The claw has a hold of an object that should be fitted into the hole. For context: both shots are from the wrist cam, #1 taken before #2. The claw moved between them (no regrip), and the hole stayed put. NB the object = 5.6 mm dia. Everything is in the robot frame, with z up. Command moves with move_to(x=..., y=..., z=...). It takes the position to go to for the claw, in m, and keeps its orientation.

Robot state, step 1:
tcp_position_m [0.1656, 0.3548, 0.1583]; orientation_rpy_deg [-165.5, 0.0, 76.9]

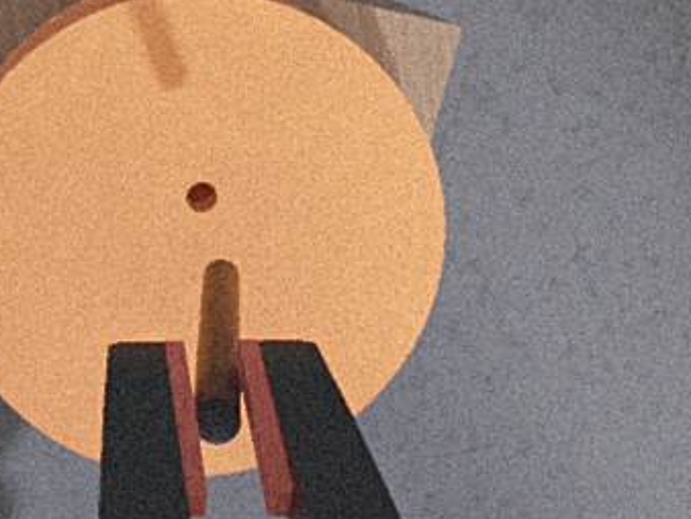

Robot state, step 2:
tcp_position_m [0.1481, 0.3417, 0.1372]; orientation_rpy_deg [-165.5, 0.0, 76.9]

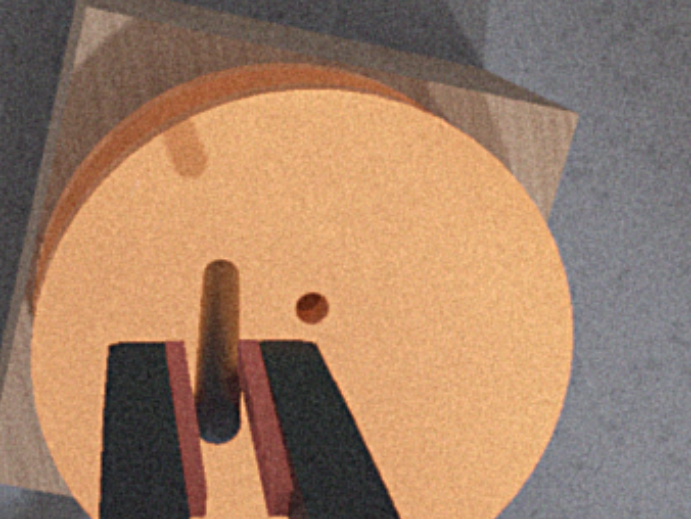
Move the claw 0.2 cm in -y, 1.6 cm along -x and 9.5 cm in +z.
move_to(x=0.1321, y=0.3397, z=0.2322)
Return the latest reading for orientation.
[-165.5, 0.0, 76.9]
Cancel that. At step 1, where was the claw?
[0.1656, 0.3548, 0.1583]
